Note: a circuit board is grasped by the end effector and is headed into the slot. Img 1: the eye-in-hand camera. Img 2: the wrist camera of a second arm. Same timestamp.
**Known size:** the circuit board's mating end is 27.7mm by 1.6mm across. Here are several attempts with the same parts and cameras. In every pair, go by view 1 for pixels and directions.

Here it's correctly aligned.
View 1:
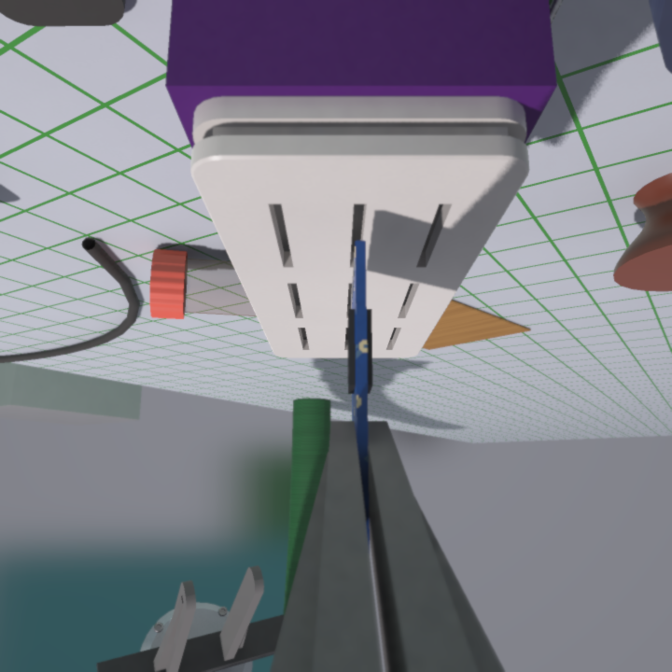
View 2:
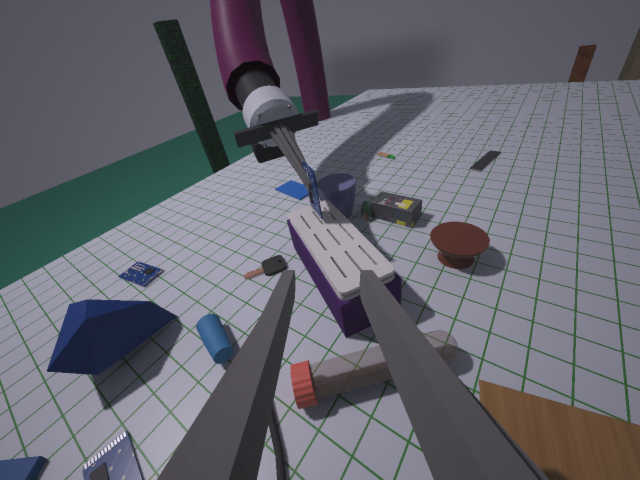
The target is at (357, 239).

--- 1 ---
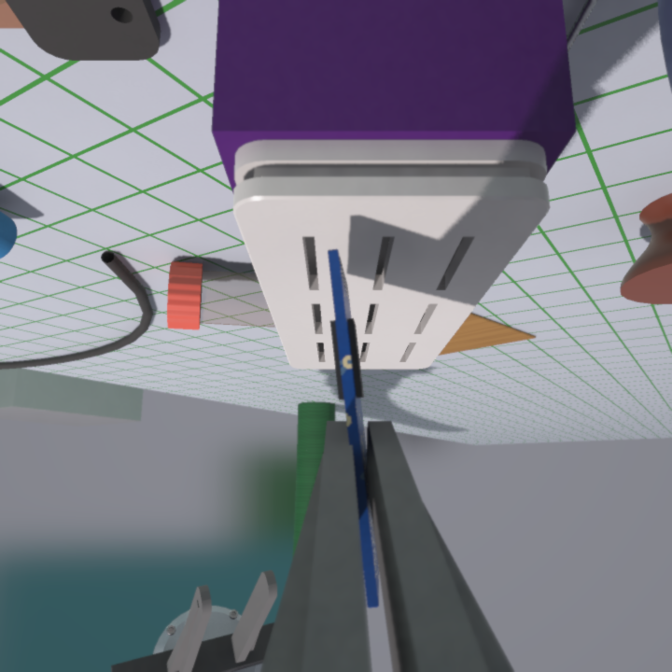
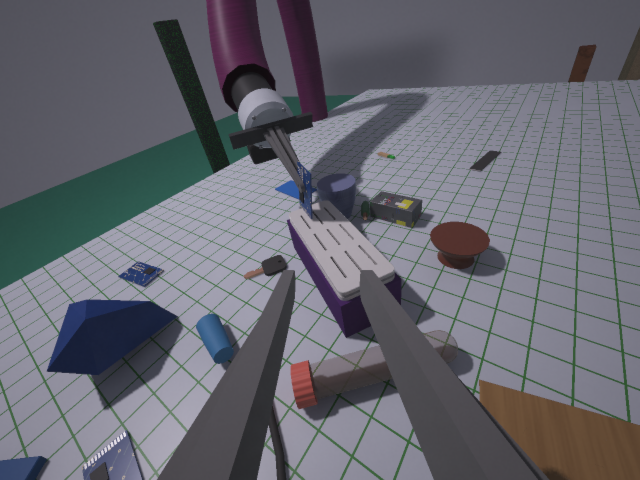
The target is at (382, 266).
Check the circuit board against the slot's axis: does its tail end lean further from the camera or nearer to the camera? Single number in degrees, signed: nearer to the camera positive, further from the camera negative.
-7.8
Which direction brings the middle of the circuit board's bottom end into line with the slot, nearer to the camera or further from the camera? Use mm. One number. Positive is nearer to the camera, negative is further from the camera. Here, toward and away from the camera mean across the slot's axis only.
-10.9
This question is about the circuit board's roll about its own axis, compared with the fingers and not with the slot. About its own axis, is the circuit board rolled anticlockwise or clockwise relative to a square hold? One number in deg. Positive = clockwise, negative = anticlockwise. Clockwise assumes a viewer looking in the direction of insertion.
-4.0
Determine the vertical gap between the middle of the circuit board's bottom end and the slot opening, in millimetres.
4.5 mm

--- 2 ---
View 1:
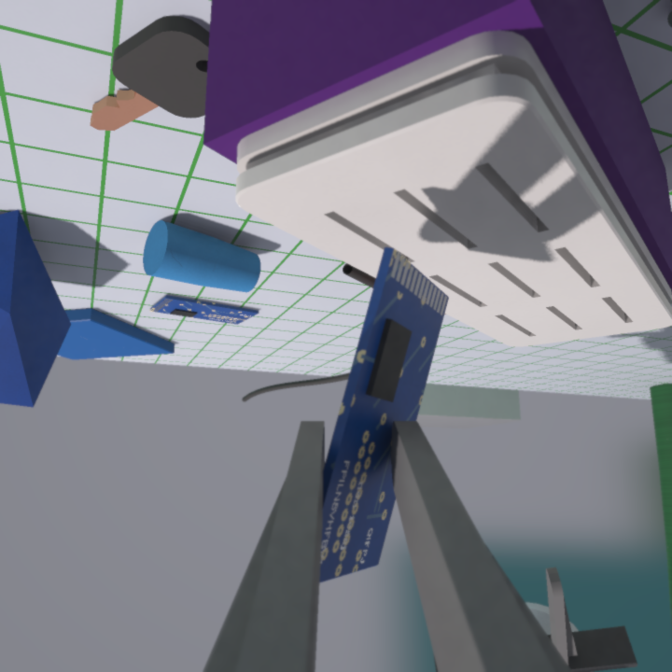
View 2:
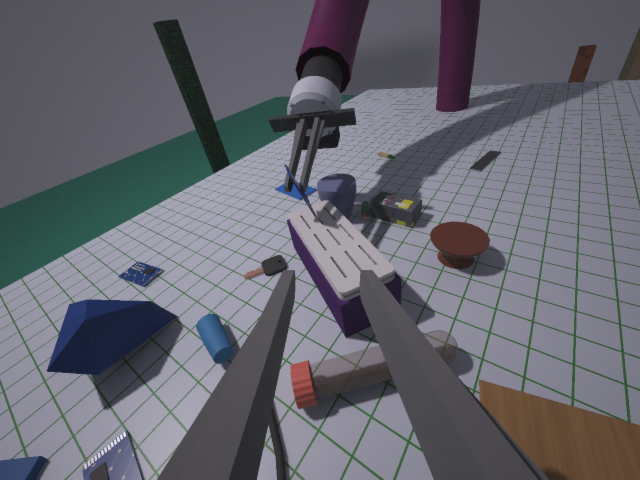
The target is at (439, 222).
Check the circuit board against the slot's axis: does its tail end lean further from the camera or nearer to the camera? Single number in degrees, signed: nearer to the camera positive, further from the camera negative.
-6.1
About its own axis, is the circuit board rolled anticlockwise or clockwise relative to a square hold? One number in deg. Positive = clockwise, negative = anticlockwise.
-28.1
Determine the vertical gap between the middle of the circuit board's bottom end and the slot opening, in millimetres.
9.3 mm

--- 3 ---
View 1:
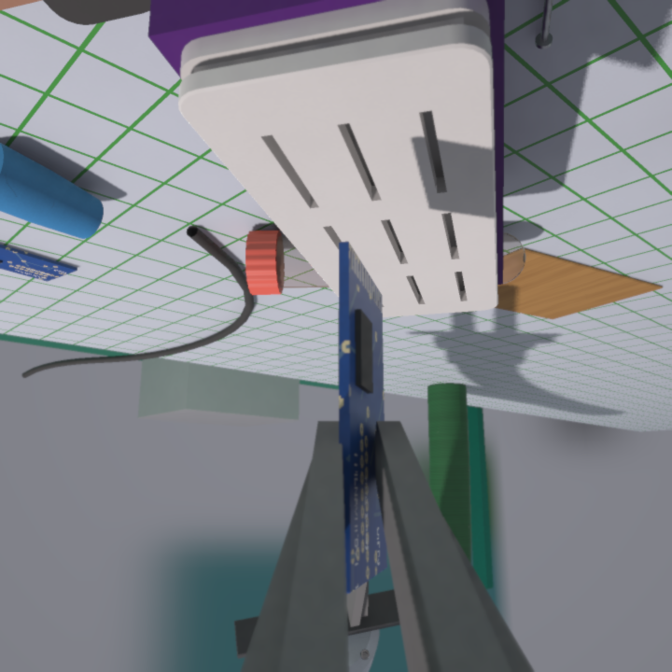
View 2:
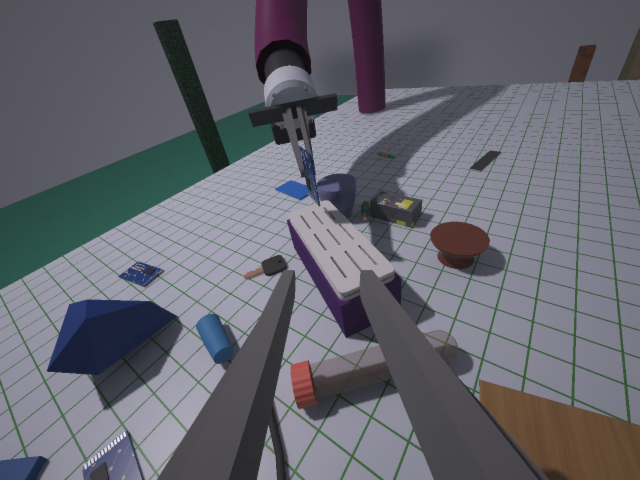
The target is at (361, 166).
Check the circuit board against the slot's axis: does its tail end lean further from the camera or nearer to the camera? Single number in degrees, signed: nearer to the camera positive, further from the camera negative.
0.1
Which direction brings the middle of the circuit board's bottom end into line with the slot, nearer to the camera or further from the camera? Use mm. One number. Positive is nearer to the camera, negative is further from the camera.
0.0
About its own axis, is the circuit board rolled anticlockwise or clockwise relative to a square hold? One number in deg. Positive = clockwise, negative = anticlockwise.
-14.8
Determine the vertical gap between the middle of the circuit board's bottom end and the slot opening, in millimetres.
20.3 mm

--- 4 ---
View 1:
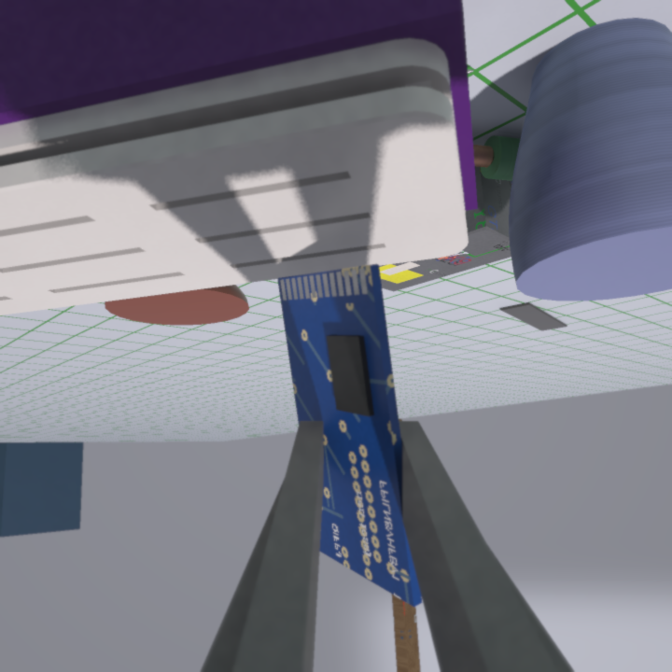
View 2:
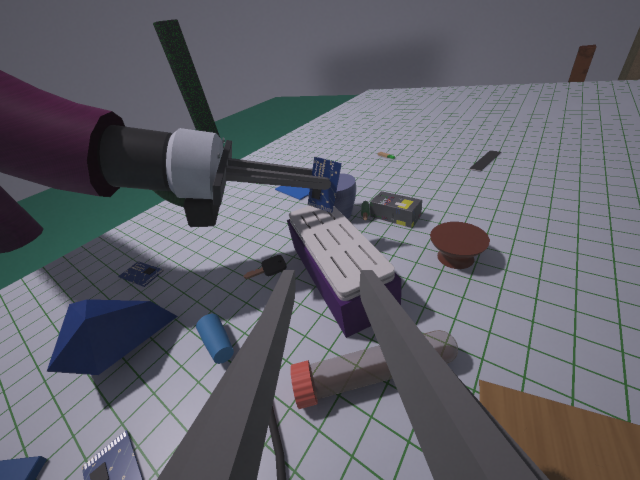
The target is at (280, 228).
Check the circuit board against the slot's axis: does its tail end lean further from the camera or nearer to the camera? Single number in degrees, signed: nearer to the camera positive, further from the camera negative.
-18.2
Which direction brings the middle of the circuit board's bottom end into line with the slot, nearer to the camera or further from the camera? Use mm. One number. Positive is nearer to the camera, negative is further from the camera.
3.8
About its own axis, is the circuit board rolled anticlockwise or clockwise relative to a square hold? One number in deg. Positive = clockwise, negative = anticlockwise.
33.4
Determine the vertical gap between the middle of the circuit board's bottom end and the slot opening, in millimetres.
5.9 mm
